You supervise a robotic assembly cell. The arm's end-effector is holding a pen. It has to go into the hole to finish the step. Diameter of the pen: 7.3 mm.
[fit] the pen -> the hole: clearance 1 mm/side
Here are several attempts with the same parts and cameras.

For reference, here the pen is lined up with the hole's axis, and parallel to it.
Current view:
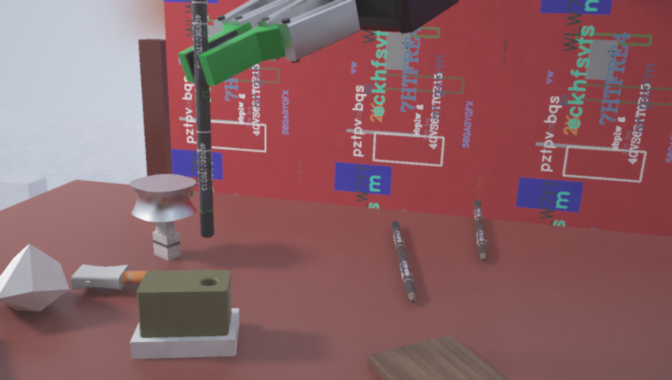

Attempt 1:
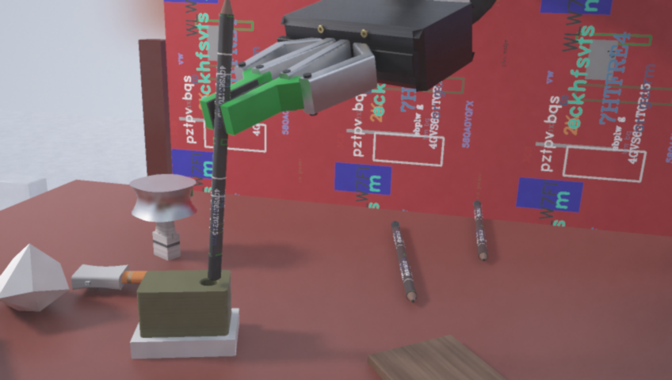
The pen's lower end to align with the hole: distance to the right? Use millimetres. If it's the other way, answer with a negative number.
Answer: -2.8
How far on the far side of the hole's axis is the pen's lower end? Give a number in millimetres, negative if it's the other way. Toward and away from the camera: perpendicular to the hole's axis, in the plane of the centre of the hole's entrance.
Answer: -4.2
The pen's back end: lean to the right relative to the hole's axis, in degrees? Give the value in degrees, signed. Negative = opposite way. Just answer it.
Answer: +4.1
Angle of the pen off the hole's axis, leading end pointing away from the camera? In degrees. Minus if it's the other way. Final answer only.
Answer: -0.5

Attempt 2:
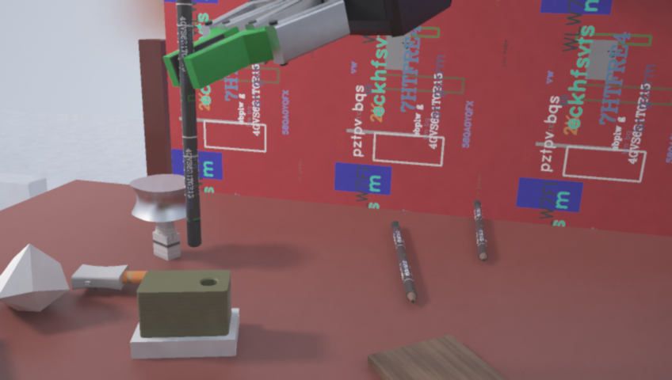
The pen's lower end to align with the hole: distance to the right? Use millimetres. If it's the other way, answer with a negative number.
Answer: +6.9
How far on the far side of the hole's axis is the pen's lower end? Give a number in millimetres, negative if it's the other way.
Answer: -9.9
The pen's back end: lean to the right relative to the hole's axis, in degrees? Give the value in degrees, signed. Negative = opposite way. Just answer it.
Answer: -0.1
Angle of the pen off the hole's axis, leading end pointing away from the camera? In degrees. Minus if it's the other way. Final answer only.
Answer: -2.4

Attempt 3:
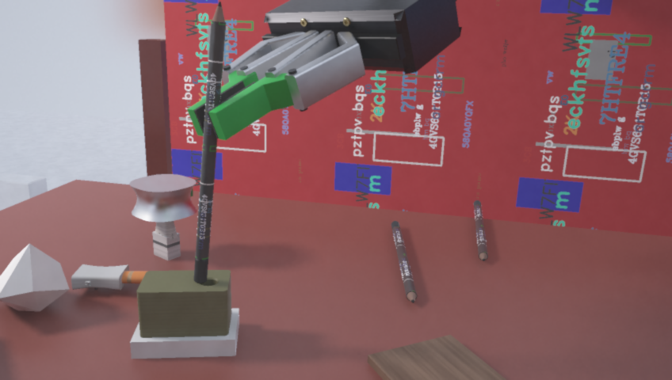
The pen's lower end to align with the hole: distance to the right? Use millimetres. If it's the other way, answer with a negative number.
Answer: +4.8
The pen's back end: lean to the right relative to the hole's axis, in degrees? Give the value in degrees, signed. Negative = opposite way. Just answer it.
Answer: +5.6
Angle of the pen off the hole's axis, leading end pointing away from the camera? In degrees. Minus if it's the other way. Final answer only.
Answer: +2.0

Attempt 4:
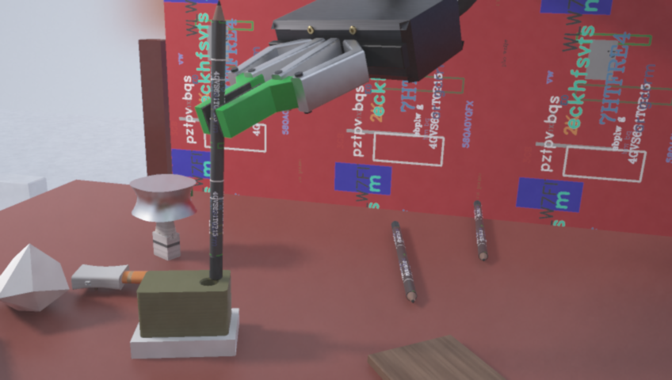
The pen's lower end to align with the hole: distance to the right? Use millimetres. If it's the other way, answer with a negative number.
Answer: -3.8
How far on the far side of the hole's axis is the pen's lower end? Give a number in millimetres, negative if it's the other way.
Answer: +3.1
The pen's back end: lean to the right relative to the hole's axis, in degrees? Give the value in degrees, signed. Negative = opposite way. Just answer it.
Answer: +2.2
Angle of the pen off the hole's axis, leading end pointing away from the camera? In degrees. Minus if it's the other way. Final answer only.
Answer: +0.5

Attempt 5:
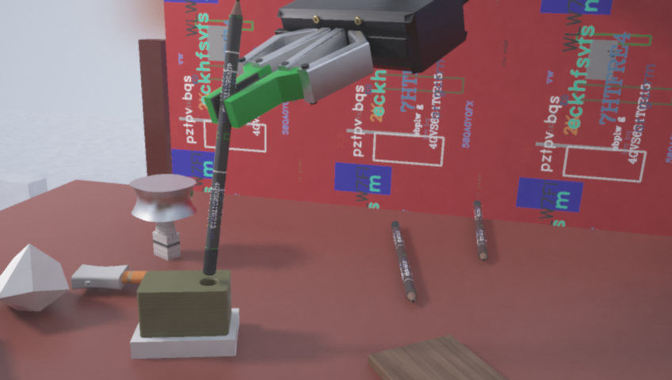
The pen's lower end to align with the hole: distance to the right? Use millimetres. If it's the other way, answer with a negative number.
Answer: -0.1
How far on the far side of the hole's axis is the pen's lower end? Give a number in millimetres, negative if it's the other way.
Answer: 0.0
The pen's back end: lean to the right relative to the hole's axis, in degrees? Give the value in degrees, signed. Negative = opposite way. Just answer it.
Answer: +7.5
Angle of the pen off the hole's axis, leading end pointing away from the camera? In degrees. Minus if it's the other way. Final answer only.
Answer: -6.7

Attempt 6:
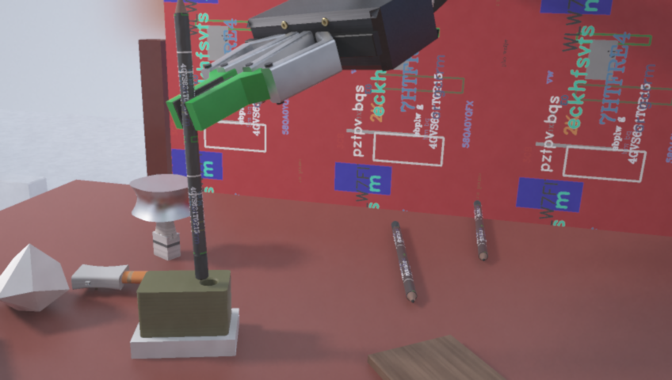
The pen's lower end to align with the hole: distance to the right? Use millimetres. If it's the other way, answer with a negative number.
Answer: +3.7
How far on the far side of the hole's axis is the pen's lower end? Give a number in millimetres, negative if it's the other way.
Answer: -2.4
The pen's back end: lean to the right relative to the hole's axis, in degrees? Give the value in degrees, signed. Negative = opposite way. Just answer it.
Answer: -2.1
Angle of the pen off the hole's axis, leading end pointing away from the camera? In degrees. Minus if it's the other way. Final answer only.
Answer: -4.6

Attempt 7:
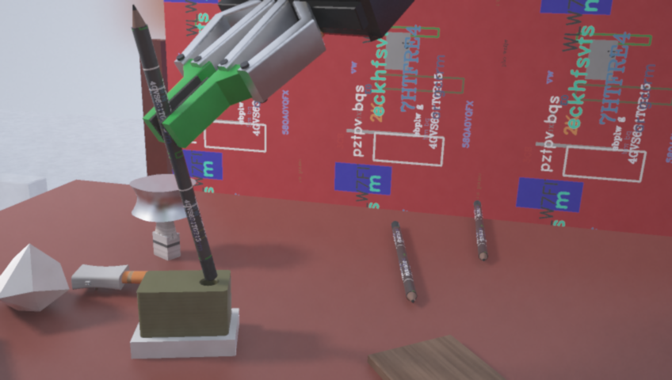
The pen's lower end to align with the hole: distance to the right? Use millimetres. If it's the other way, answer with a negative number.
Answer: -1.3
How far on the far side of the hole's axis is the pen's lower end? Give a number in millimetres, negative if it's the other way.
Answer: +0.9
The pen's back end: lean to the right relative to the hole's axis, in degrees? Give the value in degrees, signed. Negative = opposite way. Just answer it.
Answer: -11.5
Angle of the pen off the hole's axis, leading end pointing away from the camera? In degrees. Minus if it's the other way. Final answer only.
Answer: +9.3
